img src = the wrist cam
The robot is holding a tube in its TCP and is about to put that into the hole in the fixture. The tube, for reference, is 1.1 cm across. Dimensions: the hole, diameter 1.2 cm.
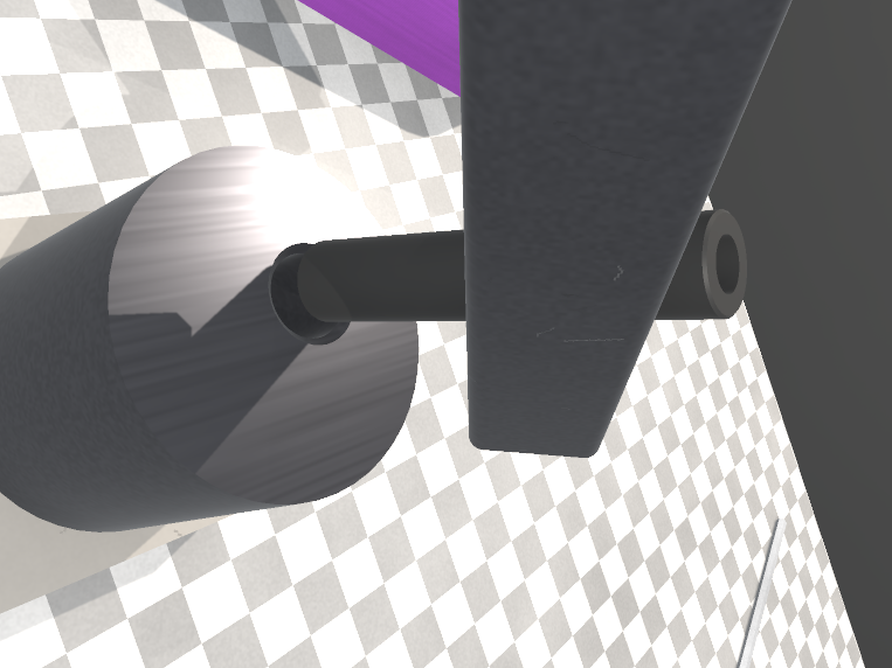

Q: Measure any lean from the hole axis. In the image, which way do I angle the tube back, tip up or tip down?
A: Tip down

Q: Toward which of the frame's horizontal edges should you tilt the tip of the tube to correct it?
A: Toward the bottom edge

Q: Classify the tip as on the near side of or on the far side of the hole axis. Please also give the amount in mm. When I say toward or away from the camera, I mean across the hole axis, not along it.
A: Far side, 0.3 mm

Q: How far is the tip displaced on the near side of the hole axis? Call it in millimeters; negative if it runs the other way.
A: -0.3
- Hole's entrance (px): (313, 293)
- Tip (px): (329, 280)
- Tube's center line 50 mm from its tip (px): (666, 266)
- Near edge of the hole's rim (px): (279, 306)
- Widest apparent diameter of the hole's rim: 88 px
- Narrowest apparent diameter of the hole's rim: 68 px
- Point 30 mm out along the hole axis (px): (474, 234)
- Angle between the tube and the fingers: 56°
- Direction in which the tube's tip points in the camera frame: [-0.83, 0.04, 0.56]
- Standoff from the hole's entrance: 3.6 mm
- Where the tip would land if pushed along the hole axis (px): (312, 287)
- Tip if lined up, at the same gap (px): (329, 287)
